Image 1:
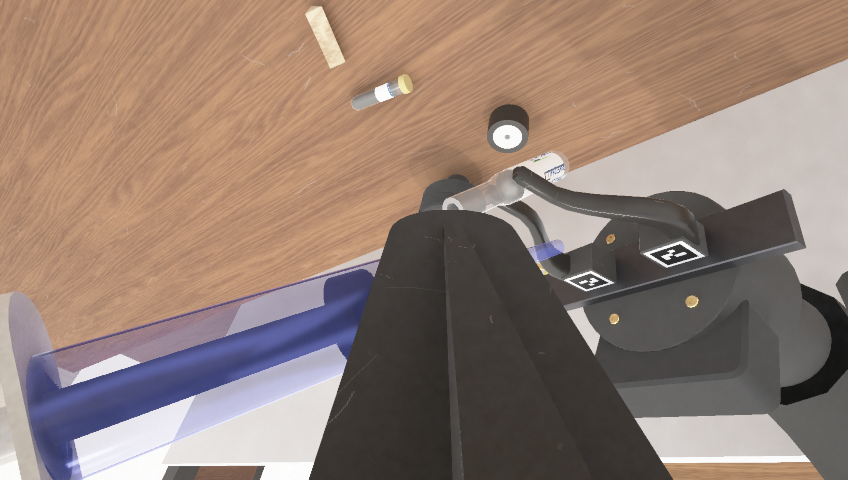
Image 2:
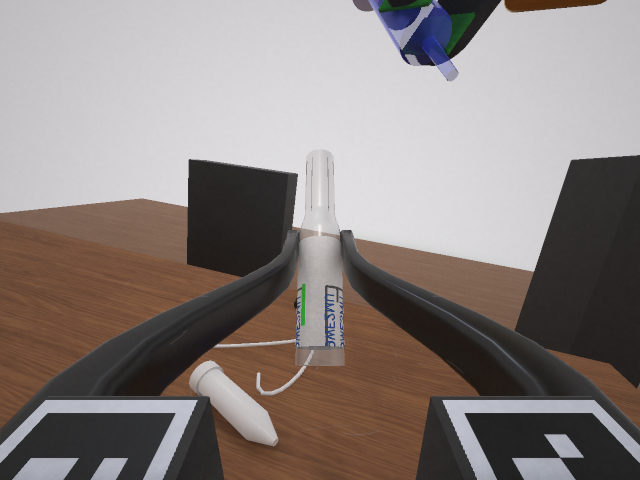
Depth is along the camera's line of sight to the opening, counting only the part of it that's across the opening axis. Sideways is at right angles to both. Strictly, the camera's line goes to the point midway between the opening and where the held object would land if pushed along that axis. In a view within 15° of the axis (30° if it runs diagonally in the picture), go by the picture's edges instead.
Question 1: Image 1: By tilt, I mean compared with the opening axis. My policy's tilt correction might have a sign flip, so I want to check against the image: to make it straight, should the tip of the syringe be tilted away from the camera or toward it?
The tip should be tilted away from the camera.
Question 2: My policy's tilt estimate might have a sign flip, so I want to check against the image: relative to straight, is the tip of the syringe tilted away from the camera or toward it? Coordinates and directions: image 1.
The tip is tilted toward the camera.
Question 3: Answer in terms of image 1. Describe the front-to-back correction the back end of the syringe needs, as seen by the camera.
Leaning toward the camera
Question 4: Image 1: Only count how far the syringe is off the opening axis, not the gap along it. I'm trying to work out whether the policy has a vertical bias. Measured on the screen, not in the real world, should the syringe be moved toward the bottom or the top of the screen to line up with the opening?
Top
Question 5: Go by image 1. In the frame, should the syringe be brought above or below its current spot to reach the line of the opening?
Above
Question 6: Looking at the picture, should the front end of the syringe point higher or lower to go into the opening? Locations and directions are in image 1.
higher
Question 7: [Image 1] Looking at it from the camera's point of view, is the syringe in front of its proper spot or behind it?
front
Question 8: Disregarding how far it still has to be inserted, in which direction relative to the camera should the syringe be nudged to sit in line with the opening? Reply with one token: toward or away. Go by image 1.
away
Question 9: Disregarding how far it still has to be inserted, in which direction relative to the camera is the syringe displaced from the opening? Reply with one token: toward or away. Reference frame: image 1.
toward
